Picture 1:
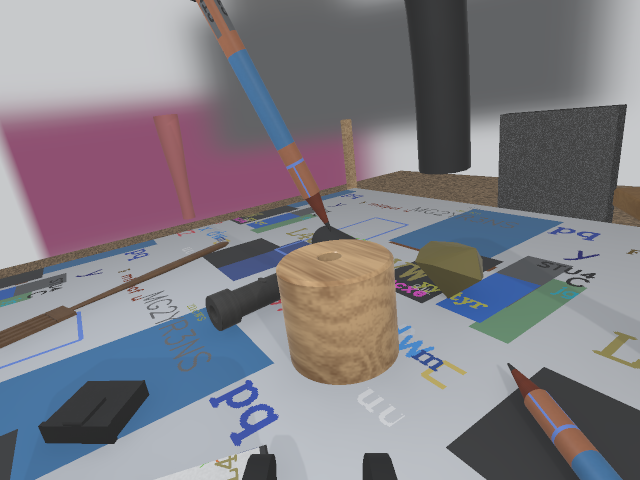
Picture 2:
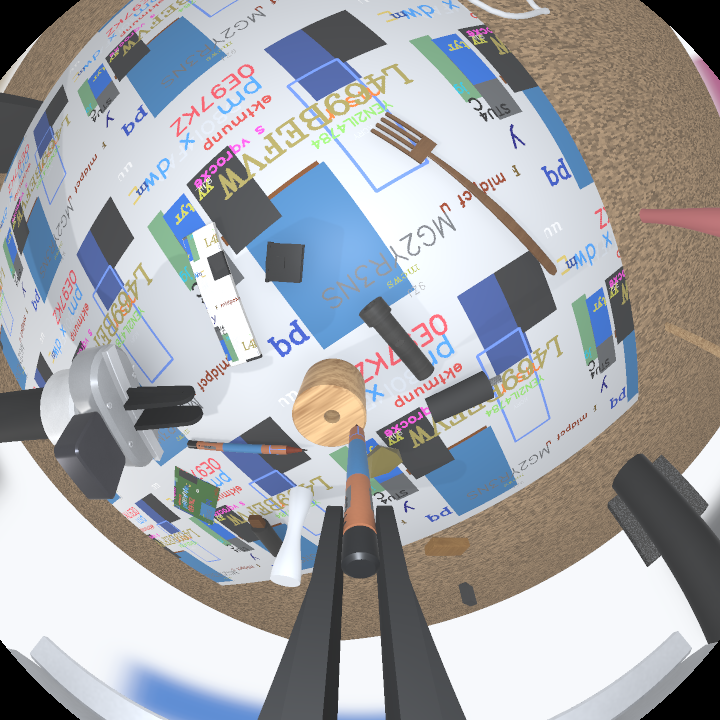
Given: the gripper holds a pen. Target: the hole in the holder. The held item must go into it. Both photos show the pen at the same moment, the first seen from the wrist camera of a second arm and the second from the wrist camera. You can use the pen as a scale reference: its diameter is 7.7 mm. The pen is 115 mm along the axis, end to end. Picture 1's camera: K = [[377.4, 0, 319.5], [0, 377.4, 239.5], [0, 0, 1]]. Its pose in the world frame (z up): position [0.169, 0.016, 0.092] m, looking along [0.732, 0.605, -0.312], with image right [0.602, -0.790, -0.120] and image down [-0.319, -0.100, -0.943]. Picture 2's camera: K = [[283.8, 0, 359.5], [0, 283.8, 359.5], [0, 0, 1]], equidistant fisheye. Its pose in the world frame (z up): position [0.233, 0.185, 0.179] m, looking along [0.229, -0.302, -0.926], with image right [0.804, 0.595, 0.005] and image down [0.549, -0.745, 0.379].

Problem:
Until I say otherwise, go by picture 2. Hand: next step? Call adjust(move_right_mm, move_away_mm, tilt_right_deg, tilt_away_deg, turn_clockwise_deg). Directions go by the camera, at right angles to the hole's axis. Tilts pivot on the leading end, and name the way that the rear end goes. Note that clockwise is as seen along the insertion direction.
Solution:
adjust(-14.5, -0.1, 1, 21, 0)
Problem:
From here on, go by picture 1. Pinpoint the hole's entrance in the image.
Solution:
(329, 256)
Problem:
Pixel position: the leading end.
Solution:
(331, 231)
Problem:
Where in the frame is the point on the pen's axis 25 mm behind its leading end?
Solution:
(302, 177)
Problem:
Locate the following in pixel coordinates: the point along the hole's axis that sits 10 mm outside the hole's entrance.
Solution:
(326, 231)
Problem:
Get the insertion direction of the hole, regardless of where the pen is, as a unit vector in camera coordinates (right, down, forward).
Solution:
[0.12, 0.94, 0.31]
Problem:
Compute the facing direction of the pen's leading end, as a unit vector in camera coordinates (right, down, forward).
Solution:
[0.46, 0.85, 0.26]
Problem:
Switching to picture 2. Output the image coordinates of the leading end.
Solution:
(356, 424)
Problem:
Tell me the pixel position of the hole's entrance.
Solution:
(332, 417)
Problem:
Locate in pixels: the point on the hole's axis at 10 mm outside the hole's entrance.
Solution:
(330, 426)
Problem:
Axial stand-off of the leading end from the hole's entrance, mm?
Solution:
5.7 mm
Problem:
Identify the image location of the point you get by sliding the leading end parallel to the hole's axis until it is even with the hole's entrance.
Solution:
(356, 419)
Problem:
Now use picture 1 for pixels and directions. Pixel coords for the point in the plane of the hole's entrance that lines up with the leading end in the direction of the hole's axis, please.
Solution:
(332, 243)
